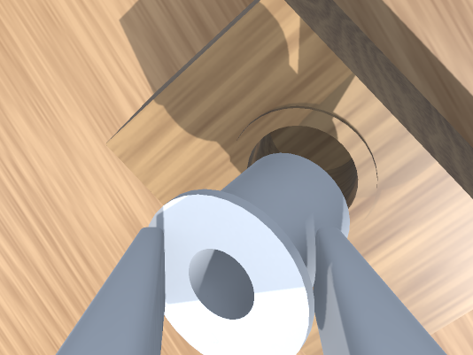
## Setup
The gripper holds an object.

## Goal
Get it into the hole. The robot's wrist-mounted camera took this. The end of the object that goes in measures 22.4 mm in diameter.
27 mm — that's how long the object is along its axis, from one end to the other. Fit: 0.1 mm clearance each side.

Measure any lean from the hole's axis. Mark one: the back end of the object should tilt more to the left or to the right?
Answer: right
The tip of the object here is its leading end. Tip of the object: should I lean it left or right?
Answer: Left.
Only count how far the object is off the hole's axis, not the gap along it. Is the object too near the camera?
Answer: No
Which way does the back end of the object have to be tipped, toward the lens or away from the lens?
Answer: Toward the lens
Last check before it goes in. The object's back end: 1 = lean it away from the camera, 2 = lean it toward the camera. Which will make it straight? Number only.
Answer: 2
